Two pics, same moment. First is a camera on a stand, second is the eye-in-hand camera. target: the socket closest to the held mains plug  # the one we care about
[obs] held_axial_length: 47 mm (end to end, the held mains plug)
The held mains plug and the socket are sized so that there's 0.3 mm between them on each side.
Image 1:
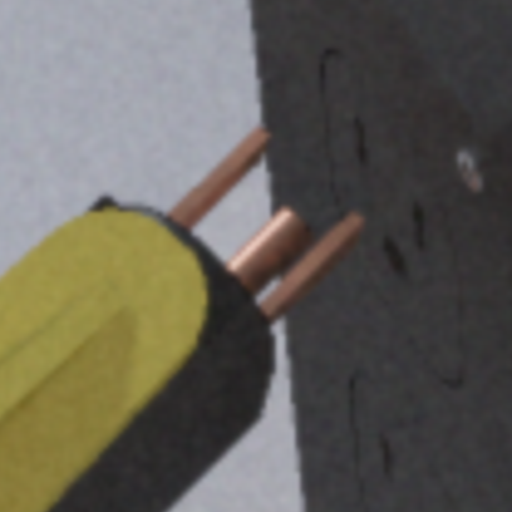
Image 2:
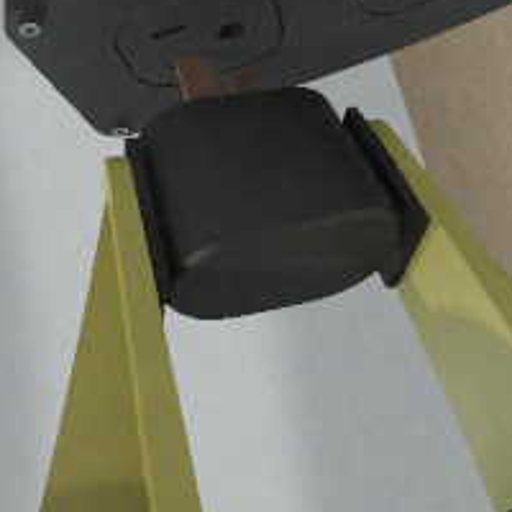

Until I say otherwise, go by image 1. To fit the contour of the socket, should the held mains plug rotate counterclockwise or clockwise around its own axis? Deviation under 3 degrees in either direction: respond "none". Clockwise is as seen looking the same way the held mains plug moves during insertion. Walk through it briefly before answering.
Across its leading end, its midline runs from (253, 155) to (357, 249)
Matched to the socket, that would run from (254, 169) to (356, 235)
So it's rolled about 23° clockwise
Final answer: counterclockwise
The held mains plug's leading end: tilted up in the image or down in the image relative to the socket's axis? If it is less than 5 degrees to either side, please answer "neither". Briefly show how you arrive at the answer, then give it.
Leading end at (304, 202)
10 mm back along its center line: (237, 268)
If it were straight, that would be at (215, 238)
The difference has a component of 35.6 px down in the image
At about 10.11 px/mm, that's 35.6 / 10.11 = 3.5 mm
Its back end leans asin(3.5 / 10) = 20° that way, so its leading end points up in the image
Final answer: up
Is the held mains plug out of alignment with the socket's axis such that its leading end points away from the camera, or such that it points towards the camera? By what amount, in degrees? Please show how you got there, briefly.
If it were straight, the held mains plug would be seen about 75° from end-on
It's seen about 70° from end-on
Its back end leans 75 - 70 = 5° towards the camera, so its leading end points away from the camera
Final answer: away, 5 degrees
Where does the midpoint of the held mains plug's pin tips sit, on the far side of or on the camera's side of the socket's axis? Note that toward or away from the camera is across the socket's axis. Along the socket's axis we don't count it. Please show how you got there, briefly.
Image 1: leading end at (304, 202), socket at (392, 219)
Image 2: leading end at (213, 83), socket at (202, 40)
Let g be the gap along the axis, d the offset away from image 1's camera, and s the offset downward in image 1
s ≈ -4.9 mm
In image 1 it looks 7.5 mm out along the axis: 0.96 g + 0.27 d = 7.5
In image 2 it looks 0.1 mm across the axis (right is positive): 0.83 d + 0.56 s = 0.1
Solving: g = 6.8 mm, d = 3.4 mm
Final answer: far side
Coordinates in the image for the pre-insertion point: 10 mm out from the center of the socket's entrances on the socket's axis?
(303, 256)
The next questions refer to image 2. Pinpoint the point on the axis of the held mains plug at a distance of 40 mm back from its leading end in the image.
(276, 237)
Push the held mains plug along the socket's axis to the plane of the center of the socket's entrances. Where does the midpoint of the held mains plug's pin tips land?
(206, 55)
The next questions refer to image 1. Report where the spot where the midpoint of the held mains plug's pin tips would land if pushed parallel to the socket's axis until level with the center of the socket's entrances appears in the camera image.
(365, 177)
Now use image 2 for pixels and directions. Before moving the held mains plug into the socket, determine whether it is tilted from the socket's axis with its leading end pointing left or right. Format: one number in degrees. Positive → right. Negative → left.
-6
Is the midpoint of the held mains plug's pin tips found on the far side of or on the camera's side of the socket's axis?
far side
